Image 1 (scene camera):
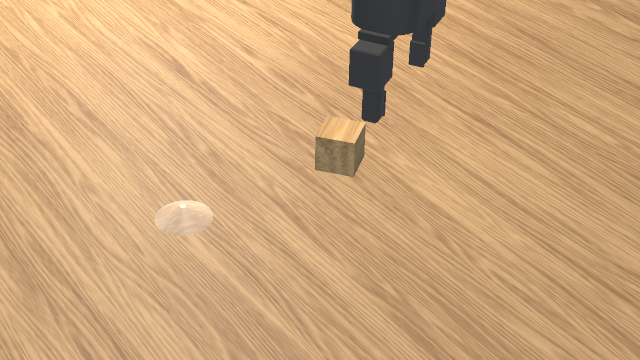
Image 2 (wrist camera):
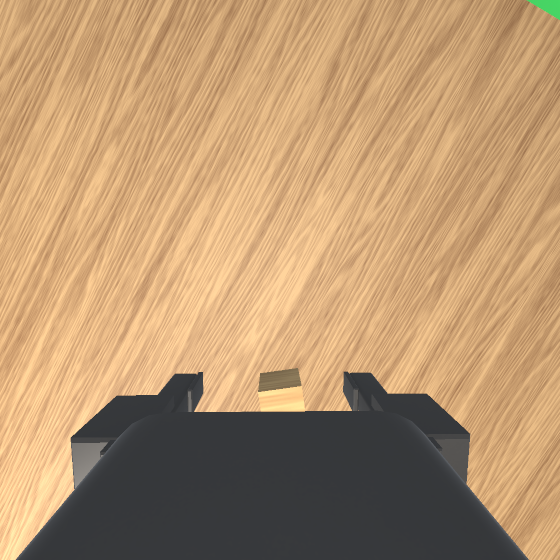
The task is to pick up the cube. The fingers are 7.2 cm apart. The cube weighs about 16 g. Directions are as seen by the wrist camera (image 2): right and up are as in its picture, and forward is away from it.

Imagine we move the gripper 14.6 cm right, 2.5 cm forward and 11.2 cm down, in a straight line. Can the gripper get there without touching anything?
Yes.
